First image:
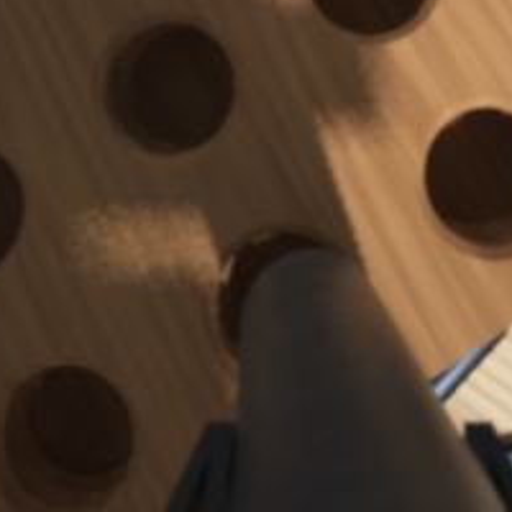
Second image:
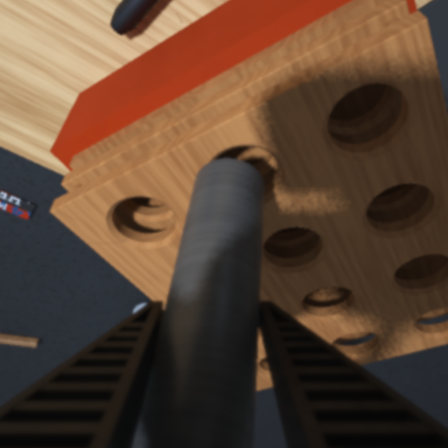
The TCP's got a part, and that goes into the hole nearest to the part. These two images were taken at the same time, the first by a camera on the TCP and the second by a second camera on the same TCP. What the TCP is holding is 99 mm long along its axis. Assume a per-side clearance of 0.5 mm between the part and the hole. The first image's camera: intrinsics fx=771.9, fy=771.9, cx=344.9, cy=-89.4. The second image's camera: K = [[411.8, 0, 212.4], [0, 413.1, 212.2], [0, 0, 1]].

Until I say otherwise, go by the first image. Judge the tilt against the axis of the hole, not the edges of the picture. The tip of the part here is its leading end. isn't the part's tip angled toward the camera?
no
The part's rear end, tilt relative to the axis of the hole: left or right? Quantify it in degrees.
right, 6.4°
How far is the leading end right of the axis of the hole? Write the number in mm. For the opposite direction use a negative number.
5.9
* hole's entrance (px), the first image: (282, 308)
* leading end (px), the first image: (311, 324)
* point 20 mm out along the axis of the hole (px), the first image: (272, 346)
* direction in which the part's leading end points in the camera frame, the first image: [-0.12, 0.21, 0.97]
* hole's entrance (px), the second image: (244, 178)
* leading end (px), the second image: (229, 187)
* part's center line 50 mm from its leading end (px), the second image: (213, 304)
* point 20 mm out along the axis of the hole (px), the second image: (247, 215)
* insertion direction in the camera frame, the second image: [0.00, -0.68, 0.73]
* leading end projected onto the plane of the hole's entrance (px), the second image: (228, 177)
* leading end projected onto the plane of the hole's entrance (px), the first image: (313, 313)
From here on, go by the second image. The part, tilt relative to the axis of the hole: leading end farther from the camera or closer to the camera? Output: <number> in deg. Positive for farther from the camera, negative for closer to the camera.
-0.3
